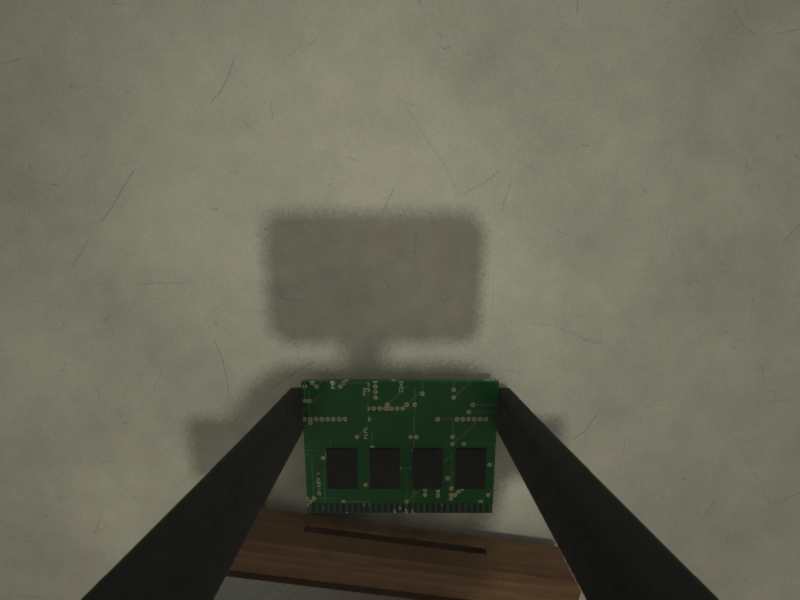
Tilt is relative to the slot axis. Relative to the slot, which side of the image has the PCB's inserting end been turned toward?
Right

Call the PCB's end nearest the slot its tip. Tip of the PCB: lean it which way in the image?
Left
